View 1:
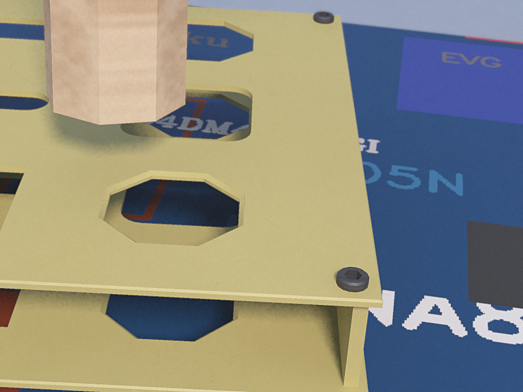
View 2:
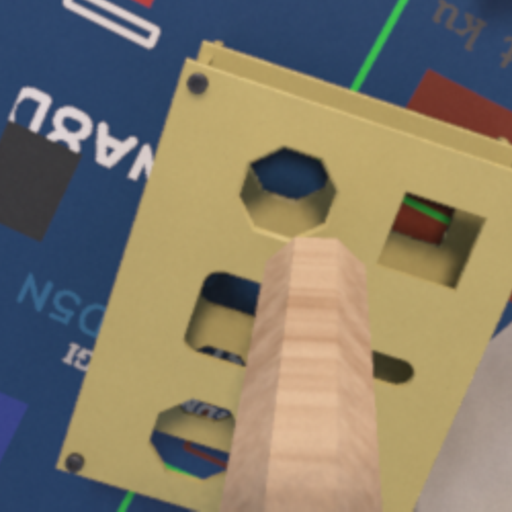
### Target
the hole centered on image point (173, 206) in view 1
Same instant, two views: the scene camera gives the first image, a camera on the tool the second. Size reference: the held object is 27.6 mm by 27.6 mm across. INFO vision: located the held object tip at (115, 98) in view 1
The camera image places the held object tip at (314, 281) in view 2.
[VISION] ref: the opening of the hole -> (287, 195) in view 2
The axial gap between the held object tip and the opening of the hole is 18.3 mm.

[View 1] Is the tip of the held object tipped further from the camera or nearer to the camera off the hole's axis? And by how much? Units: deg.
nearer, 3.8 degrees
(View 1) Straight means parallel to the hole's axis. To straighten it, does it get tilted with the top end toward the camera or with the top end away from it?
Top toward
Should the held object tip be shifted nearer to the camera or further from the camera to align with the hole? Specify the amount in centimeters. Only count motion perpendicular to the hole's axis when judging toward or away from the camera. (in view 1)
nearer, 1.40 cm
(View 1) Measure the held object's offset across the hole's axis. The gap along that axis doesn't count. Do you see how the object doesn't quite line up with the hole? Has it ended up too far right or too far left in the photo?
It's ended up too far left.
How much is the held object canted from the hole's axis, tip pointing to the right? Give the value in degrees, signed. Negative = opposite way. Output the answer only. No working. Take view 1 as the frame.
-0.3
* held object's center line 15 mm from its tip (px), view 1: (115, 30)
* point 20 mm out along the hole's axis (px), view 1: (174, 121)
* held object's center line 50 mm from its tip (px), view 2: (305, 455)
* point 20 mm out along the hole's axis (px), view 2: (282, 230)
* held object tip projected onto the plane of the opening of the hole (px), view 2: (316, 244)
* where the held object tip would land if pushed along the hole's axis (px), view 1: (116, 173)
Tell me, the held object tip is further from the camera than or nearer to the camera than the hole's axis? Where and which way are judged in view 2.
further
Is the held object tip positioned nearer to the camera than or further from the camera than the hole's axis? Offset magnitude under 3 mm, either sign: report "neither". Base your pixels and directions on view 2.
further
